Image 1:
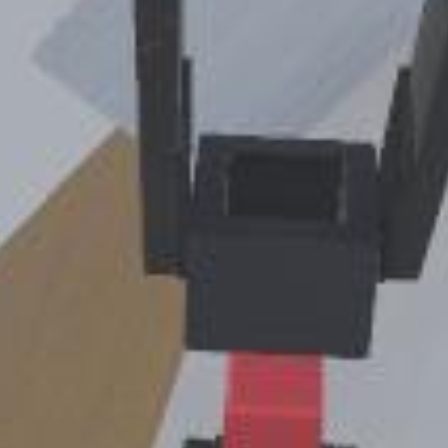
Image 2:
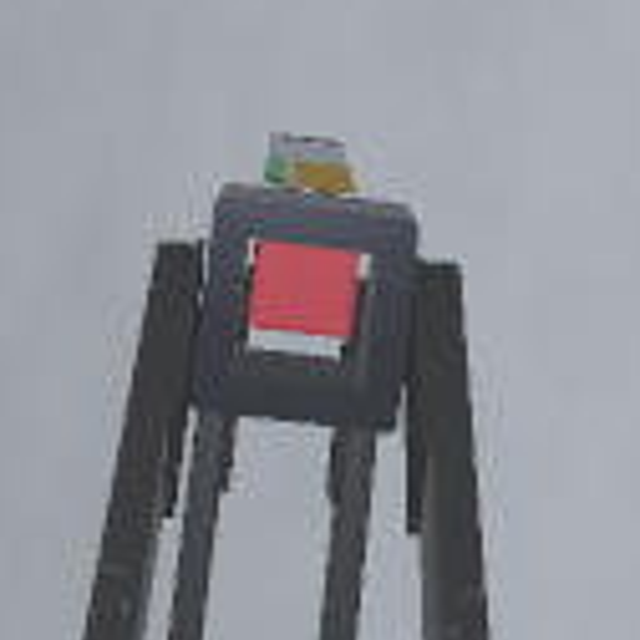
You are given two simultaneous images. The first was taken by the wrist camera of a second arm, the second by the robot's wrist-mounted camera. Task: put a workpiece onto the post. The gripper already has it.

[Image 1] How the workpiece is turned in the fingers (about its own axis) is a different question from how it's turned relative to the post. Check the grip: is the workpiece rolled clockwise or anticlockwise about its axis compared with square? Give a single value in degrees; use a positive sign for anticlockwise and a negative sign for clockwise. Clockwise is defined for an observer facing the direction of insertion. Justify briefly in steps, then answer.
Across its leading end, its midline runs from (189, 295) to (367, 304)
Square in the fingers, that would run from (189, 297) to (366, 301)
So it's rolled about 2° clockwise
Answer: -2

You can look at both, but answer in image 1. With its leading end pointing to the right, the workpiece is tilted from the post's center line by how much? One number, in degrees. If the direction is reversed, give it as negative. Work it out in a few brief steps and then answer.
Leading end at (278, 299)
10 mm back along its center line: (283, 229)
If it were straight, that would be at (283, 229)
The difference has a component of 0.0 px to the left
At about 8.67 px/mm, that's 0.0 / 8.67 = 0.0 mm
Its rear end leans asin(0.0 / 10) = 0° that way
Answer: 0

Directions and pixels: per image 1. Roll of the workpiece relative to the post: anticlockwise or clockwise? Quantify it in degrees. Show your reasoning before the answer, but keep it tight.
Across its leading end, its midline runs from (189, 295) to (367, 304)
Matched to the post, that would run from (189, 295) to (367, 304)
So it's rolled about 0°
Answer: 0°
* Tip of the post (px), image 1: (275, 377)
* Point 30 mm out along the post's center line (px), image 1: (288, 168)
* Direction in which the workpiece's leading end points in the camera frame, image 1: [-0.06, 0.88, 0.46]
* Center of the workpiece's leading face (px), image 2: (304, 290)
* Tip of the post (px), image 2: (305, 282)
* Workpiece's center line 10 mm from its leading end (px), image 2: (305, 305)
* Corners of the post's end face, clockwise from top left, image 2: (267, 232), (354, 242), (344, 332), (256, 322)
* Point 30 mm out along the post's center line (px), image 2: (306, 327)
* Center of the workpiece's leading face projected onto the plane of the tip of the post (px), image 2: (304, 275)
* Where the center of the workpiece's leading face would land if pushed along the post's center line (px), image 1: (273, 373)

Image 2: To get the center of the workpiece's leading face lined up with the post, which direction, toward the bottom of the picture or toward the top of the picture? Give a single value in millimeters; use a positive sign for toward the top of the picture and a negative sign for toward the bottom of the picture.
-0.8

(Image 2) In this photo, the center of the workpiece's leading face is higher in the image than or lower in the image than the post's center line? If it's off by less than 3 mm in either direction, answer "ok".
ok
